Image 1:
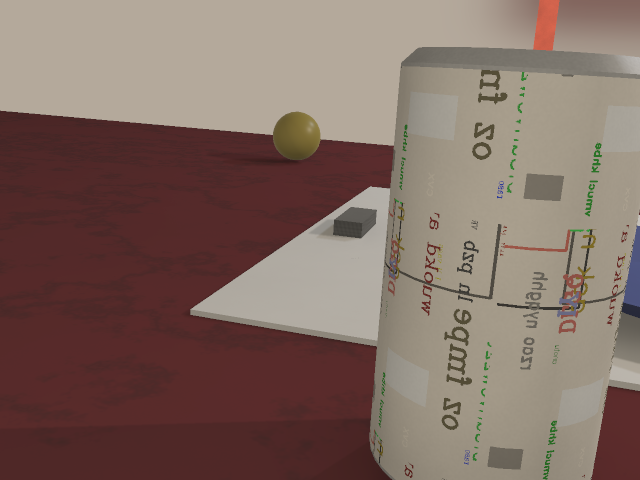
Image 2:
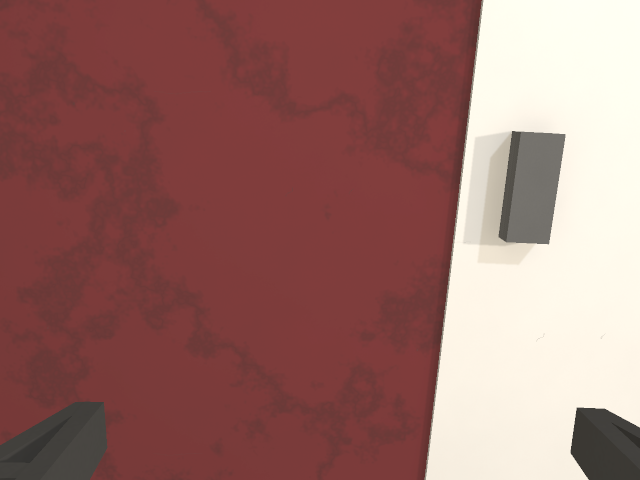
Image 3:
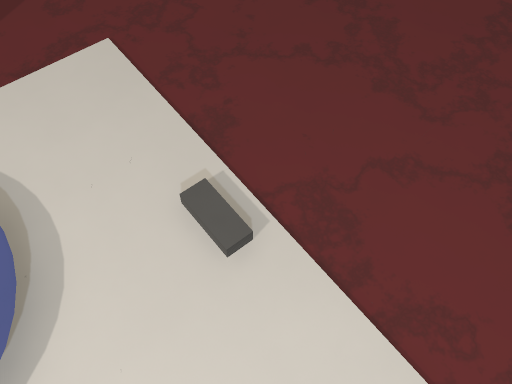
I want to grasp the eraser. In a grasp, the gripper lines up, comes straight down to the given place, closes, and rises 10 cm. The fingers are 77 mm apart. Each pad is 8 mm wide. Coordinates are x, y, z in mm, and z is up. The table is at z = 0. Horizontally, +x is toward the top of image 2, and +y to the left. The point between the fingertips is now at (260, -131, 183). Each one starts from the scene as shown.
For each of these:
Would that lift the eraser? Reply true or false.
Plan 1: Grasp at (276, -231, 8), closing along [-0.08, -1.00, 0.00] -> true
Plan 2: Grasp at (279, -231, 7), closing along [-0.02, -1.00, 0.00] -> true
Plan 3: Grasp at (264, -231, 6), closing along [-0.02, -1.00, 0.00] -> true
